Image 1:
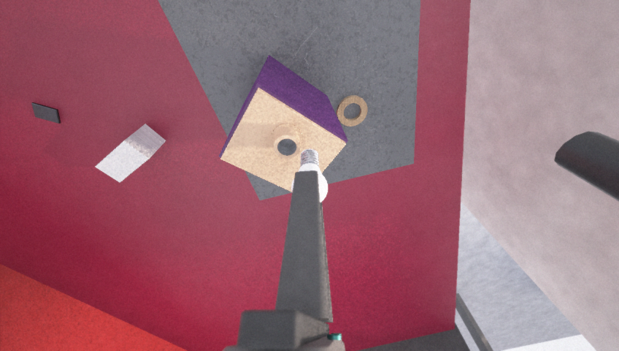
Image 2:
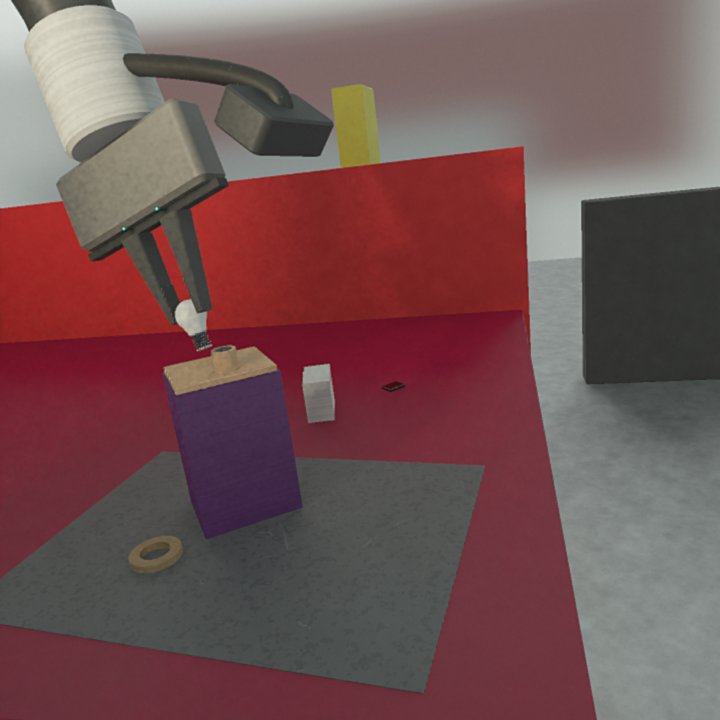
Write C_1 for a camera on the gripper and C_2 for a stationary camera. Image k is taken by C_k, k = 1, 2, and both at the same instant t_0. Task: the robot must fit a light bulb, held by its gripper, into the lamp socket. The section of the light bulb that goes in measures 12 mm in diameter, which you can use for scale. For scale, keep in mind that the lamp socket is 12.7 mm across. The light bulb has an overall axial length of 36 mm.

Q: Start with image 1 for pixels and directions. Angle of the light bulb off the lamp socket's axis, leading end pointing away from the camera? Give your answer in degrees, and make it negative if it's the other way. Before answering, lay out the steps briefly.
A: If it were straight, the light bulb would be seen about 31° from end-on
It's seen about 51° from end-on
Its tail end leans 51 - 31 = 20° further from the camera, so its leading end points nearer to the camera
Answer: -20

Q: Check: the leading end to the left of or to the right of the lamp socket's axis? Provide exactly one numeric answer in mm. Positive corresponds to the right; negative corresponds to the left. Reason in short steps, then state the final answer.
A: Leading end at [309, 154], lamp socket at [287, 147]
Gap along the axis ≈ 5.1 mm
Pushed straight in, it lands at [308, 150]
Its miss has a component of 21.6 px to the right
Scale that way ≈ 1.5 px/mm
Offset = 21.6 / 1.5 = 14.4 mm
Answer: 14.4

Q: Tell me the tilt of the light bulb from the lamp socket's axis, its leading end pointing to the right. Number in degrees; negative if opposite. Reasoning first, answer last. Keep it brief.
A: Leading end at [309, 154]
10 mm back along its center line: [309, 166]
If it were straight, that would be at [310, 162]
The difference has a component of 1.4 px to the left
At about 1.6 px/mm, that's 1.4 / 1.6 = 0.9 mm
Its tail end leans asin(0.9 / 10) = 5° that way, so its leading end points to the right
Answer: 5

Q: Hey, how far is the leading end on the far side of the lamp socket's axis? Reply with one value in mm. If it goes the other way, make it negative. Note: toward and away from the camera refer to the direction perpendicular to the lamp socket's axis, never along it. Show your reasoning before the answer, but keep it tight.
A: Image 1: leading end at [309, 154], lamp socket at [287, 147]
Image 2: leading end at [204, 348], lamp socket at [223, 349]
Let g be the gap along the axis, d the offset away from image 1's camera, and s the offset to the right in image 1
s ≈ 14.4 mm
In image 1 it looks 4.3 mm out along the axis: 0.48 g + 0.87 d - 0.09 s = 4.3
In image 2 it looks 2.9 mm out along the axis: 0.97 g + 0.18 d - 0.19 s = 2.9
Solving: g = 5.1 mm, d = 3.6 mm
Answer: 3.6
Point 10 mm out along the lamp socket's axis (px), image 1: [287, 155]
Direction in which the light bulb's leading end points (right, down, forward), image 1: [0.00, -0.83, 0.56]
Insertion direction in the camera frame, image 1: [-0.08, -0.59, 0.81]
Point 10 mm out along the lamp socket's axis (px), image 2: [220, 336]
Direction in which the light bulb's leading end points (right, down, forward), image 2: [0.36, 0.93, 0.05]
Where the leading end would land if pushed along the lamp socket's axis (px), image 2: [205, 355]

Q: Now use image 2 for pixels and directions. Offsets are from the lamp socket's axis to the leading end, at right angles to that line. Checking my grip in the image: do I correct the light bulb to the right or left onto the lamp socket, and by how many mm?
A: Right, 12.6 mm

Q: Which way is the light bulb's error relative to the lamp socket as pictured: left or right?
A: Left
